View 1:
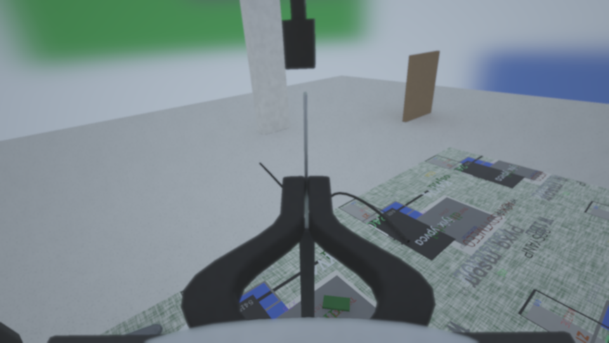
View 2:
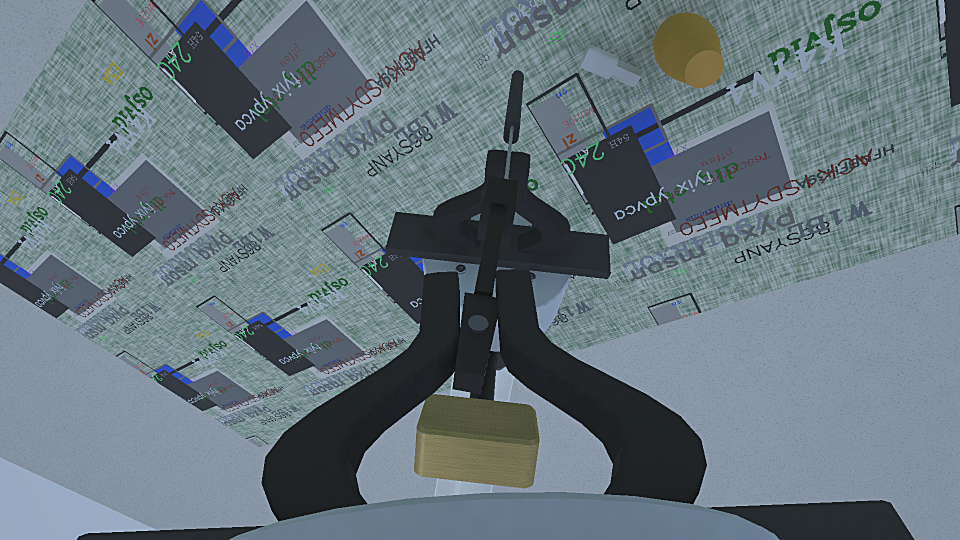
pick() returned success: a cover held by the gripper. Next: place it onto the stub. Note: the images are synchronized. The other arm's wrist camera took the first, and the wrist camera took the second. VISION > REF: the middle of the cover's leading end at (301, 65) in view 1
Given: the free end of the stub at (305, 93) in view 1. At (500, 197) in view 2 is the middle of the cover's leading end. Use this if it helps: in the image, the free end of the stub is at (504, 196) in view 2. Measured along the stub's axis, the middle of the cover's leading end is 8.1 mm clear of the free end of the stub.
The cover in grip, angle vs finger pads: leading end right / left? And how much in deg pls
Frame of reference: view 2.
right, 9°

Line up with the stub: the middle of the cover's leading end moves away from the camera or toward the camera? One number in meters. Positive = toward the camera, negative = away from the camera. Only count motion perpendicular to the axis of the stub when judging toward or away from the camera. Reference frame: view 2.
-0.0041

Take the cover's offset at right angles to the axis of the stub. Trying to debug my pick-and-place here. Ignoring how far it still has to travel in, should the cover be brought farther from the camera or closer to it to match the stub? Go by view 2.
Farther

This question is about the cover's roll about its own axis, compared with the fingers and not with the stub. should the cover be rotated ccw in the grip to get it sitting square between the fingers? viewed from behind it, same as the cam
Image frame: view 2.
yes

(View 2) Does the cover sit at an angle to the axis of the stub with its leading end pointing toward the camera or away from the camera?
toward

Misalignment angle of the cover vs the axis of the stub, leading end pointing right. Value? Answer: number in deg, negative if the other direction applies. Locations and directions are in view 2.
2

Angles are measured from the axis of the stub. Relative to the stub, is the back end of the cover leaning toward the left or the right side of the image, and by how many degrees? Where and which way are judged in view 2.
Toward the left side, 2 degrees

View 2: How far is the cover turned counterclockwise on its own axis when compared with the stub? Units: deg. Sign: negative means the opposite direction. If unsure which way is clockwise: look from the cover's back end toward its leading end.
-3
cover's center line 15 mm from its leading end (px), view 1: (299, 14)
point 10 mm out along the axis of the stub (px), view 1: (304, 61)
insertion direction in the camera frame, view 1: [0.01, 0.90, 0.44]
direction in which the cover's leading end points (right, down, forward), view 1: [0.04, 0.88, 0.48]
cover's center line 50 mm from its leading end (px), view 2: (479, 317)
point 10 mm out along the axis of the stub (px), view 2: (502, 212)
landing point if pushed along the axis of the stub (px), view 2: (502, 184)
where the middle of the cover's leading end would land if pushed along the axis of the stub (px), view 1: (301, 90)

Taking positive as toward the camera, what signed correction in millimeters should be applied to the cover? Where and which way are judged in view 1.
+4.1 mm
